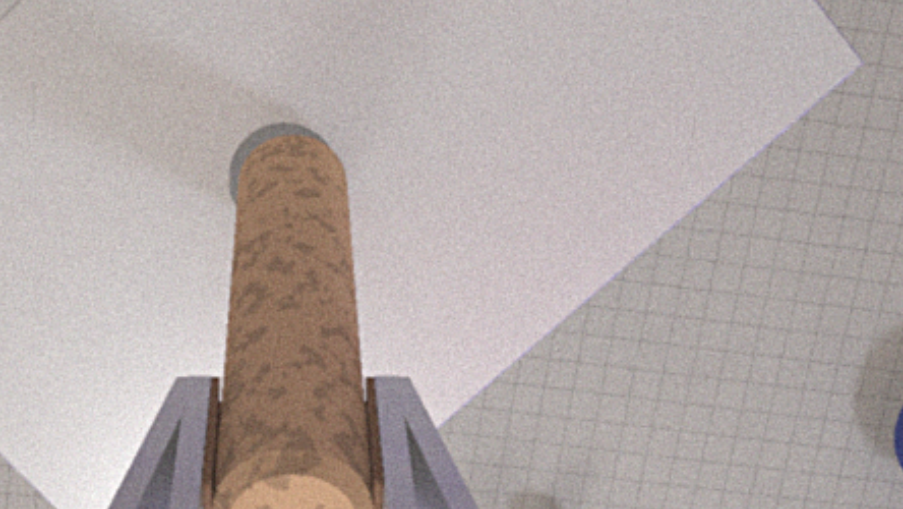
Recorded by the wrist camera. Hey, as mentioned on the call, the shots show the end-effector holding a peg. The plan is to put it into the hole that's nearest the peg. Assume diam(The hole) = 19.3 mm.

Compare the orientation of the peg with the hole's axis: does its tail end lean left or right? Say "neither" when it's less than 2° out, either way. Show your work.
Tip at (292, 179)
50 mm back along its center line: (292, 341)
If it were straight, that would be at (303, 221)
The difference has a component of 9.4 px left
At about 7.38 px/mm, that's 9.4 / 7.38 = 1.3 mm
Its tail end leans asin(1.3 / 50) = 1° that way, so its tip points right
Answer: neither
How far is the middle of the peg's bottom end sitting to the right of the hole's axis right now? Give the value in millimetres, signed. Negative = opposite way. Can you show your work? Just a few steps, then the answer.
Tip at (292, 179), hole at (284, 179)
Gap along the axis ≈ 2.6 mm
Pushed straight in, it lands at (292, 178)
Its miss has a component of 8.4 px right
Scale that way ≈ 5.77 px/mm
Offset = 8.4 / 5.77 = 1.5 mm
Answer: 1.5
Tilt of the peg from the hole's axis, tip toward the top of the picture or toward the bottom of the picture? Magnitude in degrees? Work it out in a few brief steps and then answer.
Tip at (292, 179)
50 mm back along its center line: (292, 341)
If it were straight, that would be at (303, 221)
The difference has a component of 124.7 px toward the bottom of the picture
At about 7.27 px/mm, that's 124.7 / 7.27 = 17.2 mm
Its tail end leans asin(17.2 / 50) = 20° that way, so its tip points toward the top of the picture
Answer: 20° up
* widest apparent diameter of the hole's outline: 112 px
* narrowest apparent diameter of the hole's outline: 110 px
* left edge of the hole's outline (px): (228, 179)
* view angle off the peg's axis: 26°
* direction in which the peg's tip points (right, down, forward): [0.00, -0.56, 0.83]
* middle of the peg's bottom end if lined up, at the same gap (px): (284, 180)
